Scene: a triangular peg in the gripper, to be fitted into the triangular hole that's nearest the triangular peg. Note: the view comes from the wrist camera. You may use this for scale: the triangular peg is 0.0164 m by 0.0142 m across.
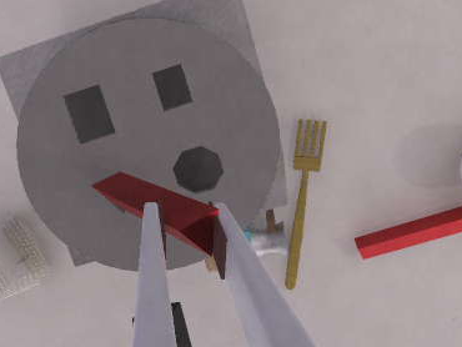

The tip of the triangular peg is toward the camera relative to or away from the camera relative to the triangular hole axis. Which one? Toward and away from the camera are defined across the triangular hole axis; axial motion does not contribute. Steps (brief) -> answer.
Tip at (108, 187), triangular hole at (117, 195)
Gap along the axis ≈ 6.3 mm
Pushed straight in, it lands at (109, 183)
Its miss has a component of 11.2 px toward the camera
Scale that way ≈ 1.91 px/mm
Offset = 11.2 / 1.91 = 5.9 mm
Answer: Toward

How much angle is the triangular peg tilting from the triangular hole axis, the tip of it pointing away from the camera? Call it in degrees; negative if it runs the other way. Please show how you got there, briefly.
Tip at (108, 187)
50 mm back along its center line: (154, 209)
If it were straight, that would be at (103, 230)
The difference has a component of 21.6 px toward the camera
At about 2.38 px/mm, that's 21.6 / 2.38 = 9.1 mm
Its rear end leans asin(9.1 / 50) = 10° that way, so its tip points away from the camera
Answer: 10

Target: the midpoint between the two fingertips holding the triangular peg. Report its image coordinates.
(184, 218)

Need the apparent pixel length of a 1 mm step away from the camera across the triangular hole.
1.9
